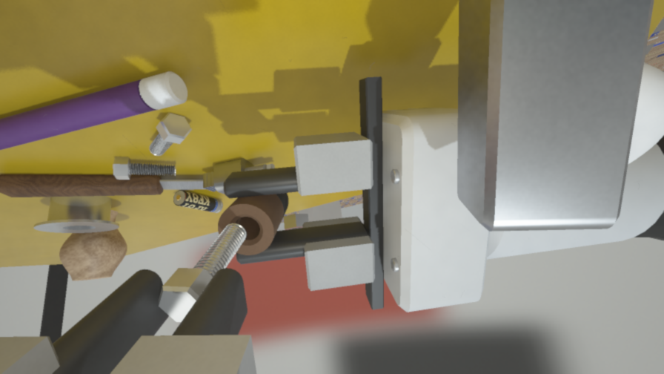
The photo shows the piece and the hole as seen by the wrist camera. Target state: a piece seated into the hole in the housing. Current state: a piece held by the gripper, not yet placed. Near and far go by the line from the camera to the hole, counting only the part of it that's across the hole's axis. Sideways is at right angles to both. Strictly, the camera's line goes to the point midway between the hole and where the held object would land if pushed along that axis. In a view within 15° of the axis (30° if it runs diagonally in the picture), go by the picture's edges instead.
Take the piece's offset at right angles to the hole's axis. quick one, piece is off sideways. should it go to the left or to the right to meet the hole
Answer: to the right
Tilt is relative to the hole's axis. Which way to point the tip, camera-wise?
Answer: Away from the camera.
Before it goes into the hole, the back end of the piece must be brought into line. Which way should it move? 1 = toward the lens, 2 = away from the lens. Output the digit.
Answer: 1
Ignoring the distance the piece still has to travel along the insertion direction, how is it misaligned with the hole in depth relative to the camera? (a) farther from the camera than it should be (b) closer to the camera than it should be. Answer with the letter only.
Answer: a
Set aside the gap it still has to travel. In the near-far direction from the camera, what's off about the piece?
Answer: It's too far from the camera.
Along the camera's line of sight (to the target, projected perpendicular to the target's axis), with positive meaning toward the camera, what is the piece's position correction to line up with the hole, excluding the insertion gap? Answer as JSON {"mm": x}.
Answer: {"mm": 2.3}
